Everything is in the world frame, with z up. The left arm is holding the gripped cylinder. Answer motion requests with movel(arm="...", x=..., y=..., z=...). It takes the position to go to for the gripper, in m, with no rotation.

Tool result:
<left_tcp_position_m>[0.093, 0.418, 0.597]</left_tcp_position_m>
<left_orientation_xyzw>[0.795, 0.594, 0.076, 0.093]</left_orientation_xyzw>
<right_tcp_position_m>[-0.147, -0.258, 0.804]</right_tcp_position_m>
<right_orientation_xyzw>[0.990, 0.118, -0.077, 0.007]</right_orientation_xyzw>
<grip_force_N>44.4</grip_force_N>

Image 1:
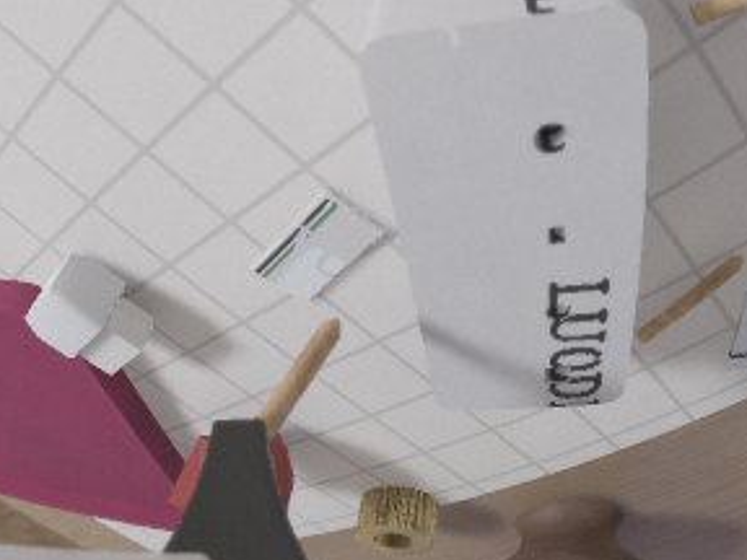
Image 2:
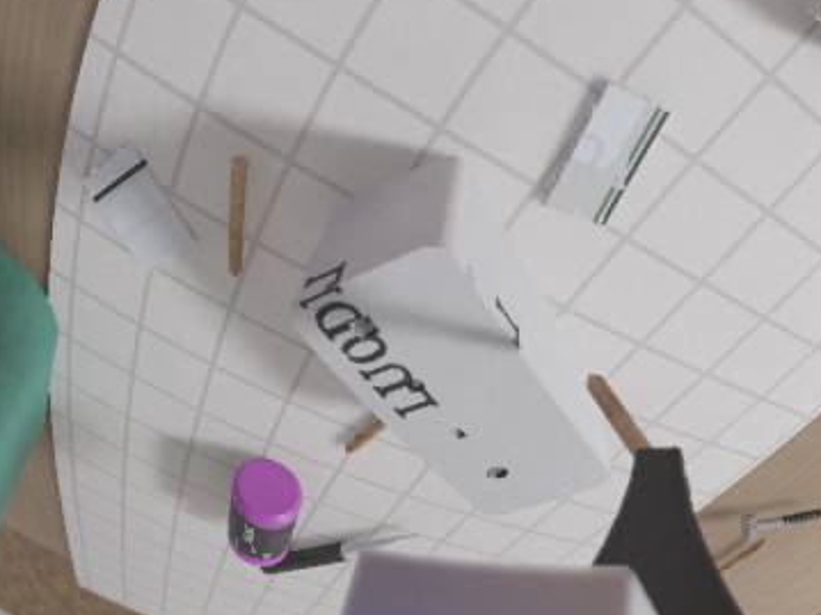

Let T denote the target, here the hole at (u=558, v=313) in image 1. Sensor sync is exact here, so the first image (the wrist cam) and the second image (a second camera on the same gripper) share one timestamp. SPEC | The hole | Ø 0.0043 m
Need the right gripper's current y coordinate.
-0.258

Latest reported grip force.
44.4 N

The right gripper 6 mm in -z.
movel(arm="right", x=-0.147, y=-0.258, z=0.798)
